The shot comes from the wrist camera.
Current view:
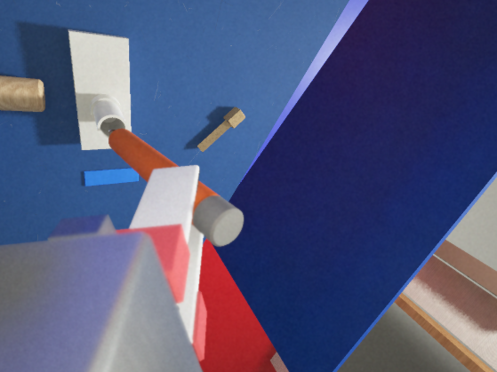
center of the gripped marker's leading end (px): [109, 130]
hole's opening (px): [113, 128]
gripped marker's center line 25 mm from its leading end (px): [121, 140]
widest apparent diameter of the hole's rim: 25 px
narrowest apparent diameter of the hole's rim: 22 px
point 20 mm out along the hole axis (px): [116, 138]
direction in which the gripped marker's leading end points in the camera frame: [-0.66, -0.35, 0.67]
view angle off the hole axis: 20°
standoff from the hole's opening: 3.1 mm
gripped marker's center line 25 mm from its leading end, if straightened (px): [114, 143]
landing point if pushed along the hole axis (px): [109, 129]
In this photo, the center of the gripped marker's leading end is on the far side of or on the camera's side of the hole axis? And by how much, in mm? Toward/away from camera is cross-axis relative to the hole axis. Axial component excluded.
0.1 mm to the far side
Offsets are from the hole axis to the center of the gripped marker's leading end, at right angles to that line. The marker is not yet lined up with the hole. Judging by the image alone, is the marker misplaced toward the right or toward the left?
Toward the left
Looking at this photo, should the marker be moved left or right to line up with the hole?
It should be moved right.
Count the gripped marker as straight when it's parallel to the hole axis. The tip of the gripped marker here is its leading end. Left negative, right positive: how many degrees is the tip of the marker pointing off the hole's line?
-12°
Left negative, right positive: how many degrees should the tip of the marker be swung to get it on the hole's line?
12°
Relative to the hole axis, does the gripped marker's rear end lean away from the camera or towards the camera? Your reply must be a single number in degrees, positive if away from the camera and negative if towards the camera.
-1
